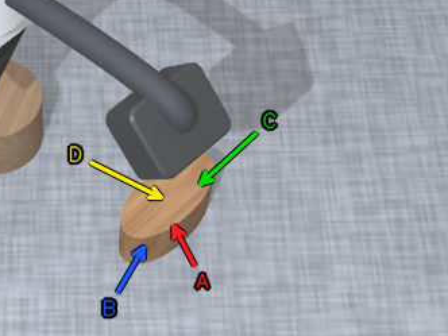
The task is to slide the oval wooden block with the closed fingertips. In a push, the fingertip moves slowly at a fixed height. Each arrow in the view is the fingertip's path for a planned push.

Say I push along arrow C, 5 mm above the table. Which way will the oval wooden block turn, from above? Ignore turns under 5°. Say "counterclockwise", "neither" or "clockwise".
neither
